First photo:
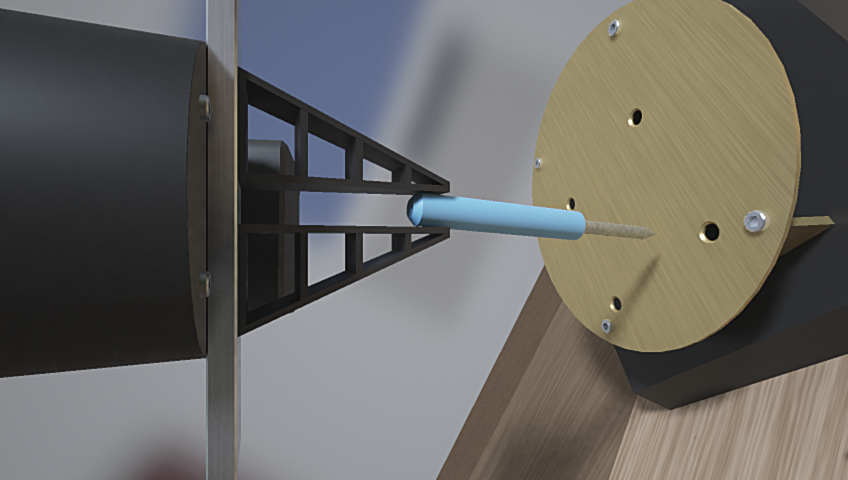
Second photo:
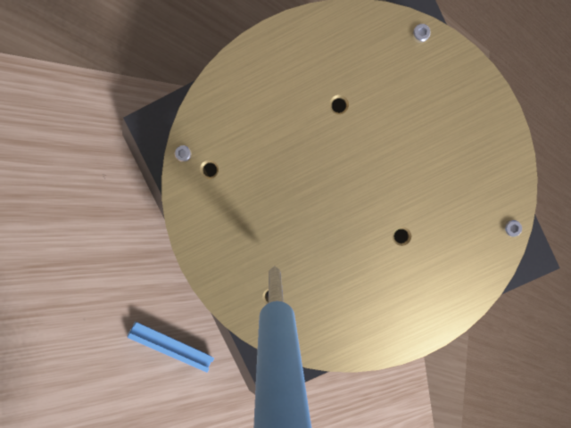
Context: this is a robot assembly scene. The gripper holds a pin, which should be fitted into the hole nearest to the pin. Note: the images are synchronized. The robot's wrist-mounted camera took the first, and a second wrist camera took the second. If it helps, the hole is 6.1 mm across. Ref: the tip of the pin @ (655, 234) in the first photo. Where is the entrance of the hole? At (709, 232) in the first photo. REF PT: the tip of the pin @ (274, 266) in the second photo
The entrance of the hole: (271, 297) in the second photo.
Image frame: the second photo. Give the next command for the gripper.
Swing the pin's tail end 5 degrees to the left and 10 degrees toward the top of the picture, pivoting on its tip. Move the pin 1.7 mm to the left and 14.4 mm toward the bottom of the picture. Then slide it straight in.

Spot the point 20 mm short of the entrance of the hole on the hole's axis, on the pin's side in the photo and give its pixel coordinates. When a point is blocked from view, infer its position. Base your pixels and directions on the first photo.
(659, 234)

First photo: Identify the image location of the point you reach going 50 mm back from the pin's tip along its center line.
(545, 222)

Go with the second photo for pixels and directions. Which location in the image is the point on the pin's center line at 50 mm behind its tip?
(278, 343)

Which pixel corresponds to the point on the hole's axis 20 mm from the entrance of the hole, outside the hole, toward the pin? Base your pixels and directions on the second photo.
(267, 314)

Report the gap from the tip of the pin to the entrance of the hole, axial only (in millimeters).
8.3 mm

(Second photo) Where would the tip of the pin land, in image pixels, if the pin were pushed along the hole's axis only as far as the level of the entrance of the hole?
(275, 262)

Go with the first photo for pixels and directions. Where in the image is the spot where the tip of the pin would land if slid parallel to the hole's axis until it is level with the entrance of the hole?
(673, 233)
